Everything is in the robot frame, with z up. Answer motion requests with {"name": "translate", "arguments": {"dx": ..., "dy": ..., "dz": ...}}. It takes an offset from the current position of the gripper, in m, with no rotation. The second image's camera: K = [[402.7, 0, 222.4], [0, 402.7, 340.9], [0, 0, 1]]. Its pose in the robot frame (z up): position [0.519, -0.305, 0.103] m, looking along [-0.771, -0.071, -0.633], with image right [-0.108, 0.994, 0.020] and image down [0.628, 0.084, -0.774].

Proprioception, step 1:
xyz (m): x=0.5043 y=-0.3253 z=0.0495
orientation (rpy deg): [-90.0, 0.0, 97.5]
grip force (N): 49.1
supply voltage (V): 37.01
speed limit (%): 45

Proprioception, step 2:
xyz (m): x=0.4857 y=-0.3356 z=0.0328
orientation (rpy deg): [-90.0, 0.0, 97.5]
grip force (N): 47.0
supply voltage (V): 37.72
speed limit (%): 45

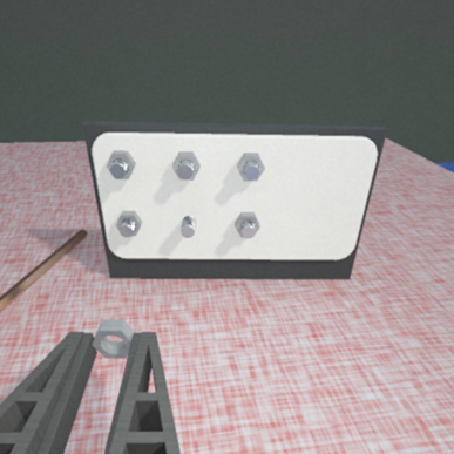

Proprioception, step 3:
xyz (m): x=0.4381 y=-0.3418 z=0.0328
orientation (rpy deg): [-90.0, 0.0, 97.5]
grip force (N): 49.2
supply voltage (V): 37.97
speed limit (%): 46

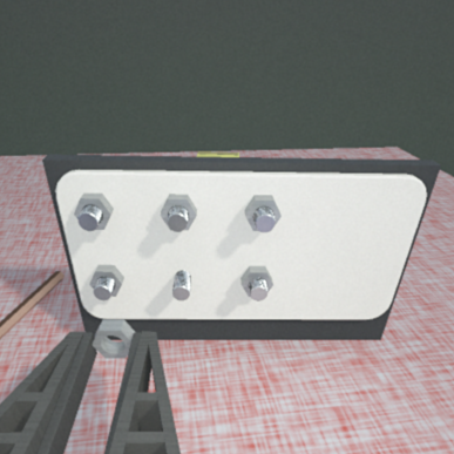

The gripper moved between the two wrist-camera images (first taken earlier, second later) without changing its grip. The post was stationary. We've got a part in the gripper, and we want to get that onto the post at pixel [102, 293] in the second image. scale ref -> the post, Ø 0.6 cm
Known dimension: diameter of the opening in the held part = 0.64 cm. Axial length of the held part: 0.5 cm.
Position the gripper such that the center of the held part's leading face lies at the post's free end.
{"name": "translate", "arguments": {"dx": -0.0233, "dy": -0.0127, "dz": -0.0031}}

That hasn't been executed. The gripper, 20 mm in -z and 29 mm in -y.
{"name": "translate", "arguments": {"dx": 0.0000, "dy": -0.0290, "dz": -0.0200}}
